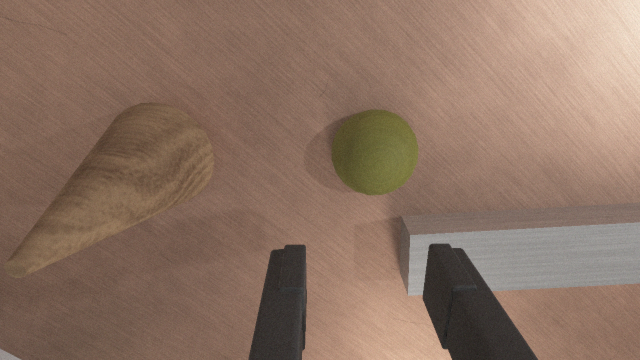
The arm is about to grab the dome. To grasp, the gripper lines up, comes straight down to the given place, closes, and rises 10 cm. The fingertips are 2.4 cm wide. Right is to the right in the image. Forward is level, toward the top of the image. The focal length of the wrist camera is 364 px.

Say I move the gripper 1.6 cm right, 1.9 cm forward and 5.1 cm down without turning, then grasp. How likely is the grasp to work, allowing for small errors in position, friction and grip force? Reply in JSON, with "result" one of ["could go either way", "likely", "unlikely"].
{"result": "unlikely"}

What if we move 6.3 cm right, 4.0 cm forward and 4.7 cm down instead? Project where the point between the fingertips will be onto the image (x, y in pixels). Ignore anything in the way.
[489, 142]

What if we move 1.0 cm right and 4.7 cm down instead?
[373, 216]
